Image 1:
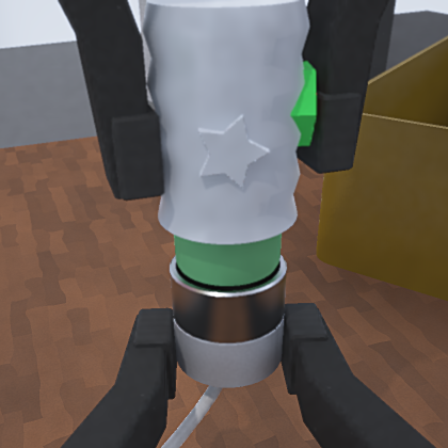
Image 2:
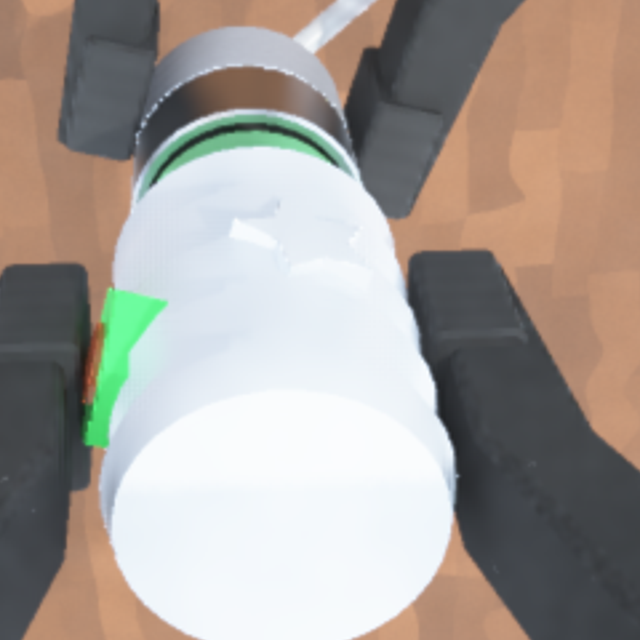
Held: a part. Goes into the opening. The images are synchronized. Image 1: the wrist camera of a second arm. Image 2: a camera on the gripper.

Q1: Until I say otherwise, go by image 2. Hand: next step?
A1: It's lined up and straight, so guide it straight in.
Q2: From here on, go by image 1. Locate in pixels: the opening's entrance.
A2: [227, 263]
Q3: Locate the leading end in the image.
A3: [227, 259]
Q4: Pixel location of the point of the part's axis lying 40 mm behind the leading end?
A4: [225, 57]
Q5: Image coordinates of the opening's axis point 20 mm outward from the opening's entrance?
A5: [226, 172]
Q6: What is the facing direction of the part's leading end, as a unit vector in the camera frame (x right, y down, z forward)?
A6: [0.02, 0.83, 0.56]
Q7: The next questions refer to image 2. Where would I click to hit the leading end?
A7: [248, 221]
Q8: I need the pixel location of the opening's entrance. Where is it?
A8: [248, 218]
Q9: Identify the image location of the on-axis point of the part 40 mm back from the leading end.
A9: [273, 455]
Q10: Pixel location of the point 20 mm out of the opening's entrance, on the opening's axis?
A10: [258, 318]
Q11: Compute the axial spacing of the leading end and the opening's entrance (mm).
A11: 1 mm
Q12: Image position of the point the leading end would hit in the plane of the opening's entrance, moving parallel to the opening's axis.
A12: [248, 218]
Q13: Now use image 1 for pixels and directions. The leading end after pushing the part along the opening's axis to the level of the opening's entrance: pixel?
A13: [227, 263]
